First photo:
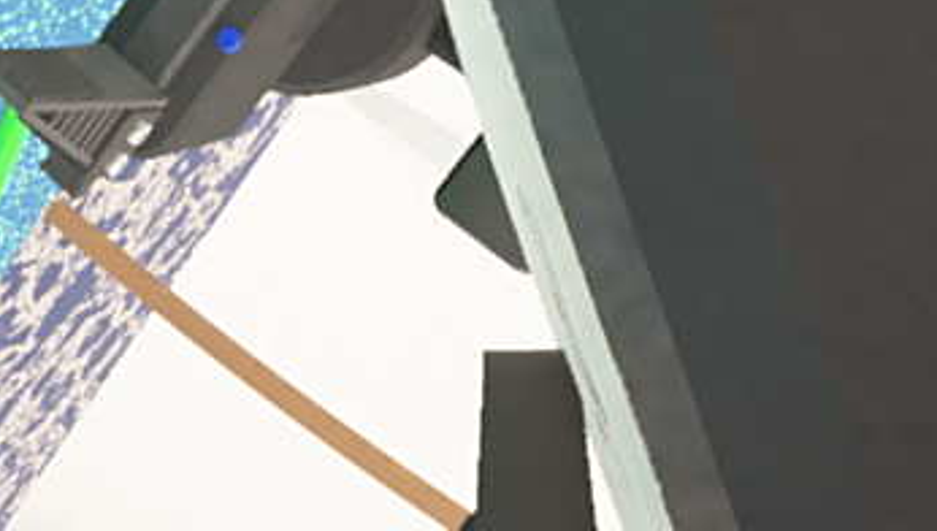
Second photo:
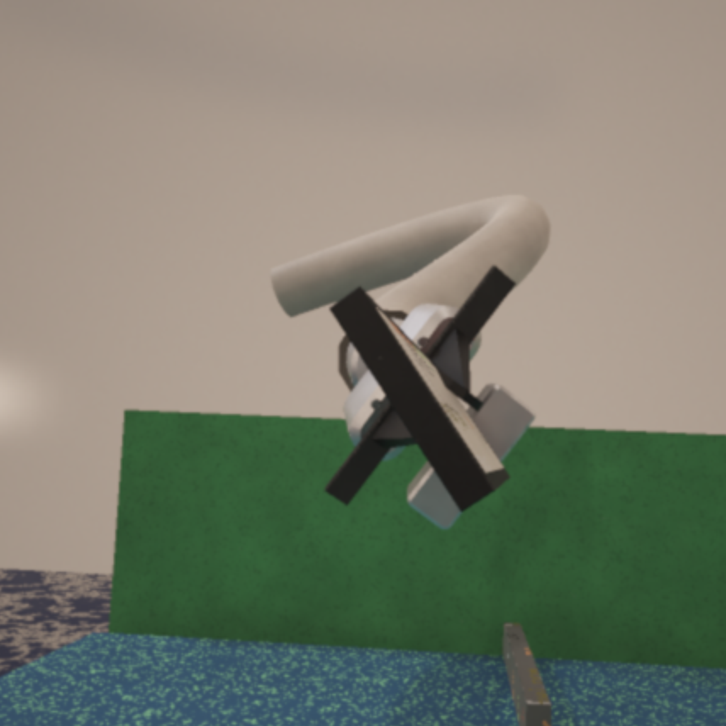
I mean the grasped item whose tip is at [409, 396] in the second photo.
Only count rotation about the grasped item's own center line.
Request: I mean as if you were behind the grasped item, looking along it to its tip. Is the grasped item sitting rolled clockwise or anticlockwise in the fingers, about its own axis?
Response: anticlockwise
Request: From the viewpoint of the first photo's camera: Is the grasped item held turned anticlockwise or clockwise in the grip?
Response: anticlockwise
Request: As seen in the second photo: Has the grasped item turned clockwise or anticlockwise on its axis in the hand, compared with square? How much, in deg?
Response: clockwise, 19°
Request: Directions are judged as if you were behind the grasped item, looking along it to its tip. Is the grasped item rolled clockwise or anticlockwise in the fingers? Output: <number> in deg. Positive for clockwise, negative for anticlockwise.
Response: -19
